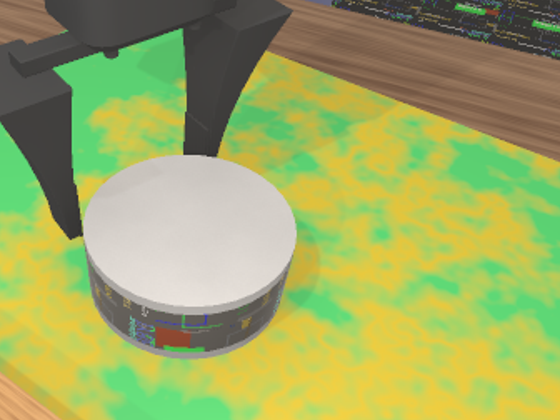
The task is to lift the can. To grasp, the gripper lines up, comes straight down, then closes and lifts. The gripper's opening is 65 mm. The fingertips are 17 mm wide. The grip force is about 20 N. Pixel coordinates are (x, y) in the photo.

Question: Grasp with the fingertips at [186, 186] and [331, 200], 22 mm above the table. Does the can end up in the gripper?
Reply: No
